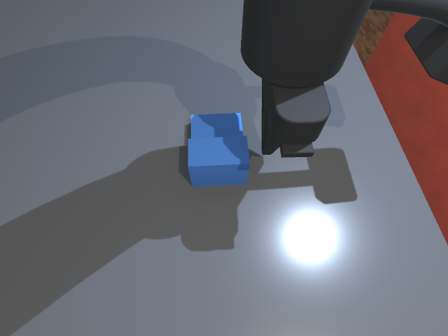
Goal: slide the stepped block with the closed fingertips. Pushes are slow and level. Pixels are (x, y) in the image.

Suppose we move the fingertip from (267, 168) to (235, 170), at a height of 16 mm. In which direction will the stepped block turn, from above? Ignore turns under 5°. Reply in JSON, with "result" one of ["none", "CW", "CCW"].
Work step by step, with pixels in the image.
In the image, it goes mostly left.
The center of mass is at (217, 151).
The push's line passes below the center of mass.
Pushing left, below the center of mass, turns it clockwise.
Answer: {"result": "CW"}
